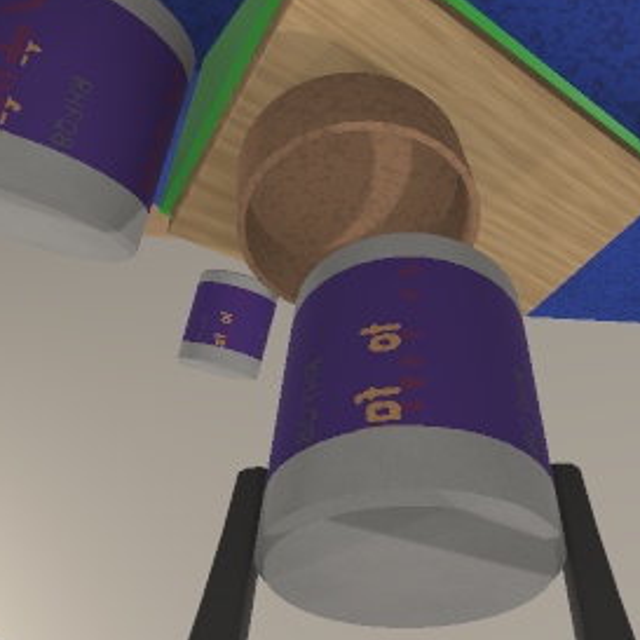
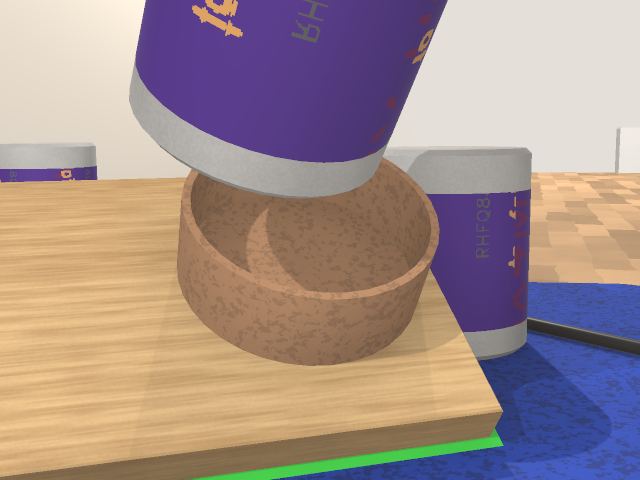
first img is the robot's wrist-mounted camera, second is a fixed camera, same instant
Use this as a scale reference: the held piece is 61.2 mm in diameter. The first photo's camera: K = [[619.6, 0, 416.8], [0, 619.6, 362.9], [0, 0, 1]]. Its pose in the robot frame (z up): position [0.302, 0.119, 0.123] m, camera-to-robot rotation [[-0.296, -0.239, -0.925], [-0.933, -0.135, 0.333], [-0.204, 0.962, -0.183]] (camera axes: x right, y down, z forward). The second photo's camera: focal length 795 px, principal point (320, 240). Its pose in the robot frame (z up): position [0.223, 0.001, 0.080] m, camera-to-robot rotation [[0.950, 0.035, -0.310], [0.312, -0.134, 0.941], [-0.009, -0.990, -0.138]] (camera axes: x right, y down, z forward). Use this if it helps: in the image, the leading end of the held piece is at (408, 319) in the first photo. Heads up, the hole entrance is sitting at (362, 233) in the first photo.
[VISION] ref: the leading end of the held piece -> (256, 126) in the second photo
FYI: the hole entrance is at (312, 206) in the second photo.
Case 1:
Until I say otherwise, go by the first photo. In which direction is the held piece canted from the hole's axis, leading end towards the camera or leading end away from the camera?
away

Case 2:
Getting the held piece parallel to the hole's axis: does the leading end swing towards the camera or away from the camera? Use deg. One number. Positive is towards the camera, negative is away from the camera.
5

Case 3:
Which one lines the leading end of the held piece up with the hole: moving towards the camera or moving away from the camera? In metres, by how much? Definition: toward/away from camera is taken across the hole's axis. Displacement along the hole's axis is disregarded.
towards, 0.015 m

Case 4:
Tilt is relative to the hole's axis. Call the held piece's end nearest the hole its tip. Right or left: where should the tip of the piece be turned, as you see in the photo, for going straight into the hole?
left

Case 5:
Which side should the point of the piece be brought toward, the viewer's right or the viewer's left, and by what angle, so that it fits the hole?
The viewer's left, 8°
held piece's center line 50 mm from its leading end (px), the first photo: (409, 477)
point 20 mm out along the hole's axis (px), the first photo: (370, 284)
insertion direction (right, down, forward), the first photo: [-0.16, -0.78, 0.61]
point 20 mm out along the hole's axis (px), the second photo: (326, 142)
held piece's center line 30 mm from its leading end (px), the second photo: (291, 9)
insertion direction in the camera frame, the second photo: [-0.16, 0.75, 0.65]
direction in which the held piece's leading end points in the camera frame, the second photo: [-0.30, 0.77, 0.57]
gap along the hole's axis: 0.021 m
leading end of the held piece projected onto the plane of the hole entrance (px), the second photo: (247, 194)
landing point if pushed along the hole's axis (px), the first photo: (397, 267)

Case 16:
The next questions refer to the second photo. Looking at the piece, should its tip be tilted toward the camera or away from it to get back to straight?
away

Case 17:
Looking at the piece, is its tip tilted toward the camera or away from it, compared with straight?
toward
